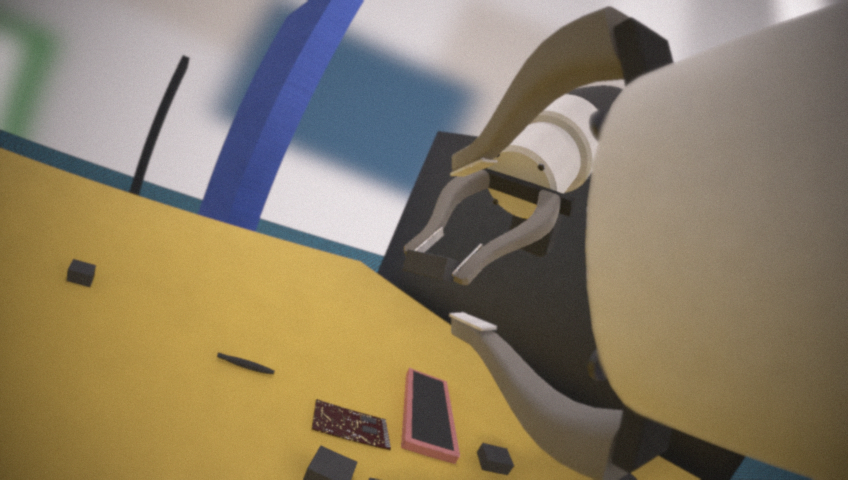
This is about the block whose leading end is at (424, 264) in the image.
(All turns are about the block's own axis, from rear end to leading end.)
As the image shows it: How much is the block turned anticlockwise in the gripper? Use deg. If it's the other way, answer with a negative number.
+12
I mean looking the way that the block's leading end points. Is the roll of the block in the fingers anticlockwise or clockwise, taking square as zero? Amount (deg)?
clockwise, 12°
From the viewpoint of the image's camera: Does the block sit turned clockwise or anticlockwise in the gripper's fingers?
anticlockwise
